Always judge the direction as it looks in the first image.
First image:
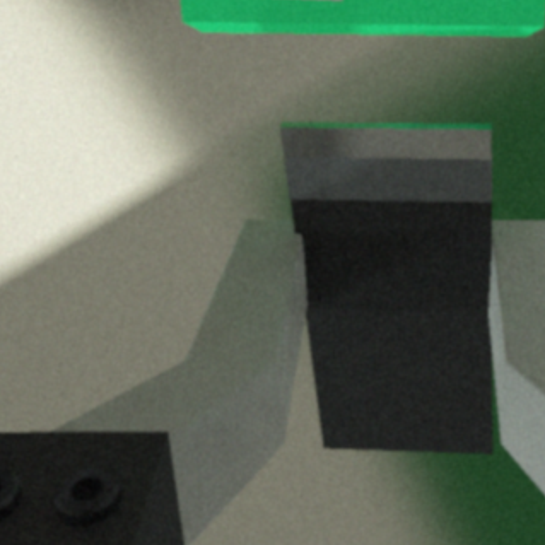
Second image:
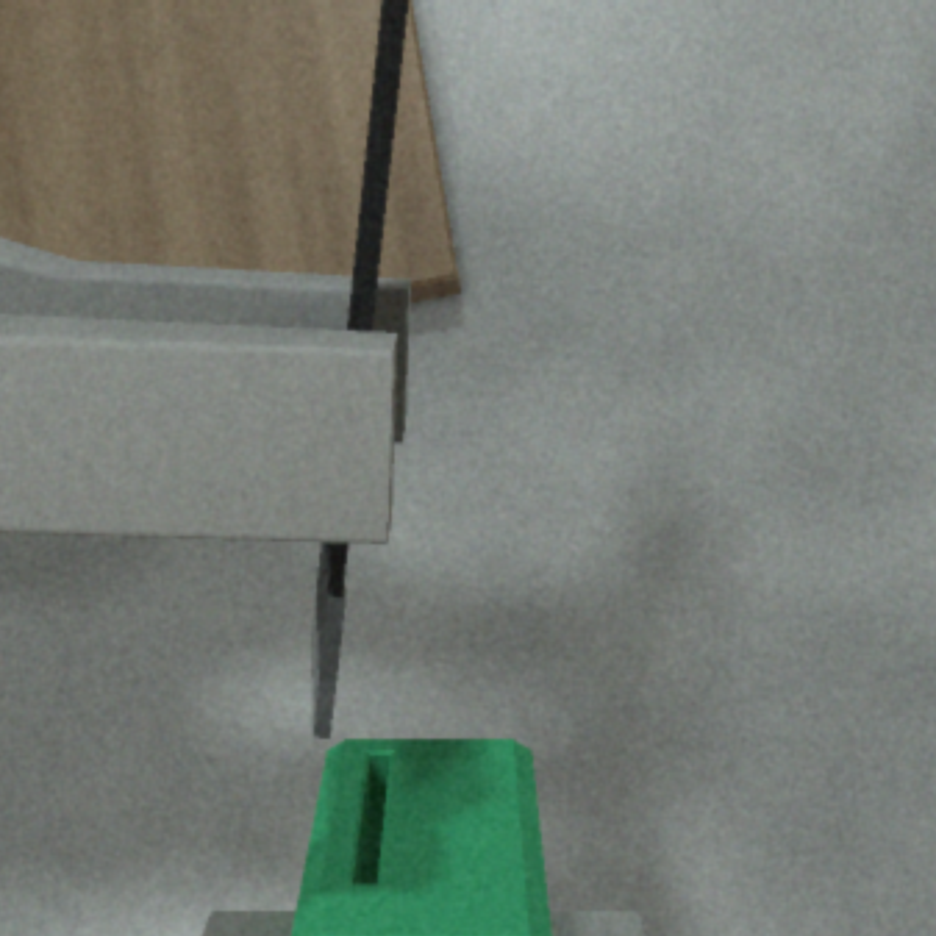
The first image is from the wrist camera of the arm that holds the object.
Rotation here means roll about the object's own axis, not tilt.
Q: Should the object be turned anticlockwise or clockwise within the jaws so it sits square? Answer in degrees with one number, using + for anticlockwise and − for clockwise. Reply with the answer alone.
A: 5
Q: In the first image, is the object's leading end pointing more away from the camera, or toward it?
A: toward
